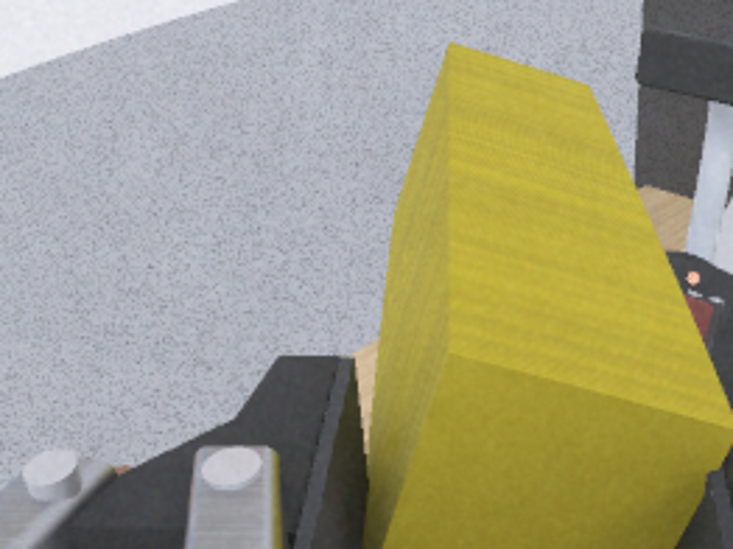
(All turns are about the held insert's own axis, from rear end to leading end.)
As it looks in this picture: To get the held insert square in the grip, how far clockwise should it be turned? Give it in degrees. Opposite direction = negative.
-19
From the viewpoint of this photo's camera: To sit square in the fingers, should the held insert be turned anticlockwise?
yes
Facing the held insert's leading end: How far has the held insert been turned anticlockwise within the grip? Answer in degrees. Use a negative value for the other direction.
+19
